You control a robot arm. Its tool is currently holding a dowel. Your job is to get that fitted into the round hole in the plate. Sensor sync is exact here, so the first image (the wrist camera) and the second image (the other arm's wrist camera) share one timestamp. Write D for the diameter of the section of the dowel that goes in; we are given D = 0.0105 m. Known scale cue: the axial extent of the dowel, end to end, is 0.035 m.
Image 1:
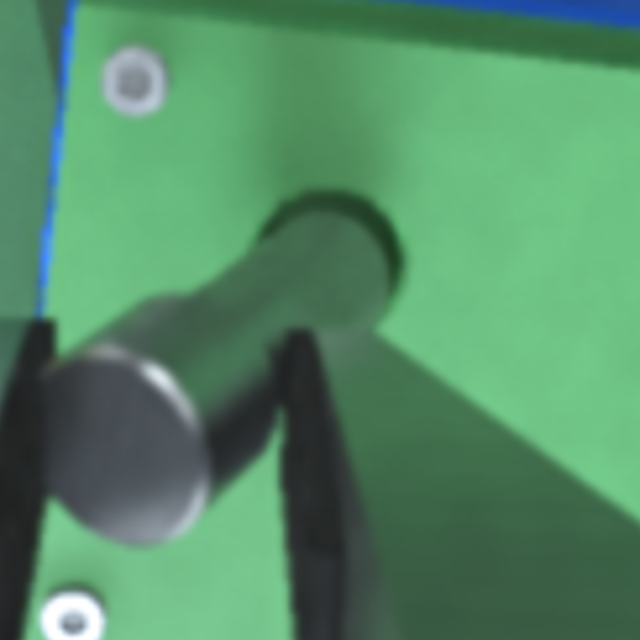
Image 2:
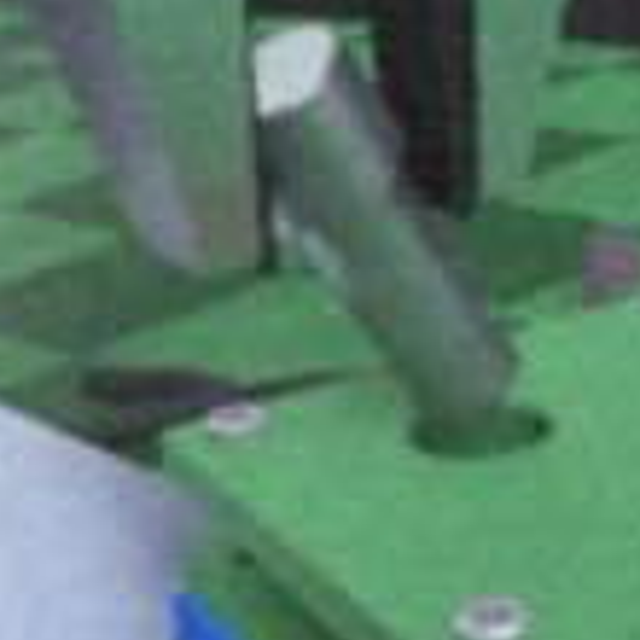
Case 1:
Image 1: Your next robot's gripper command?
Swing the dowel's back end 27° to the right and 6° away from the viewer, pivoting on its leading end. Then slide it straight in.
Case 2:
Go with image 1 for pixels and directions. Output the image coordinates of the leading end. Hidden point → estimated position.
(332,272)
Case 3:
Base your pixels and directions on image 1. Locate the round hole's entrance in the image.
(328,264)
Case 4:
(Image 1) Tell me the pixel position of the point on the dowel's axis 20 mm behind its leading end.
(220,362)
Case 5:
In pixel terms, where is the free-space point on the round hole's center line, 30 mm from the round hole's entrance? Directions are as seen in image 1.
(358,425)
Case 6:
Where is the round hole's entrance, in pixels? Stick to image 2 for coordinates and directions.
(480,427)
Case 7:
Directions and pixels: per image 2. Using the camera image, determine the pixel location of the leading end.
(471,385)
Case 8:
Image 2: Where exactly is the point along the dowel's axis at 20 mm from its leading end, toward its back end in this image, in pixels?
(359,219)
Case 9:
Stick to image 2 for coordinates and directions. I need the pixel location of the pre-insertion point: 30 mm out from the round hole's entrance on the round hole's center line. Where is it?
(446,96)
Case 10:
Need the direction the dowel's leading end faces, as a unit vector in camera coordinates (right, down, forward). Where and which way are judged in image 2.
[0.43, 0.68, 0.59]
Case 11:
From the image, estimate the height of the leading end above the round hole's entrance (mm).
3.7 mm
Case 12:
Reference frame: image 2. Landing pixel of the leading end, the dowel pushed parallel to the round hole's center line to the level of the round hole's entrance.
(475,424)
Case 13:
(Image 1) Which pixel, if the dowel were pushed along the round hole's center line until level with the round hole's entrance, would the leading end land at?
(328,255)
